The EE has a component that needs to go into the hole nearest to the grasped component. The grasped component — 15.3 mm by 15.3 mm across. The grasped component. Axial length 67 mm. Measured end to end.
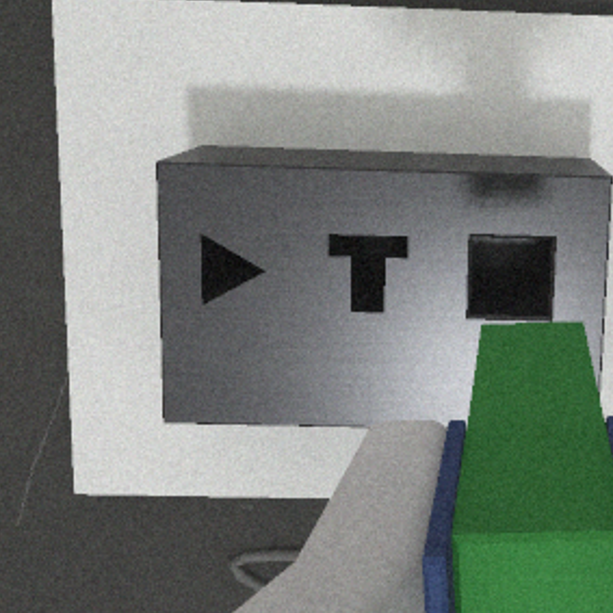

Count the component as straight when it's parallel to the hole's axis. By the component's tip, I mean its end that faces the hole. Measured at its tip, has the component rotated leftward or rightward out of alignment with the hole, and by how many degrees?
Rightward, 3°
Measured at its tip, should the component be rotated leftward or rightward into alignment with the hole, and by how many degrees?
Leftward, 3°
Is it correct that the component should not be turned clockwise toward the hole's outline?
No
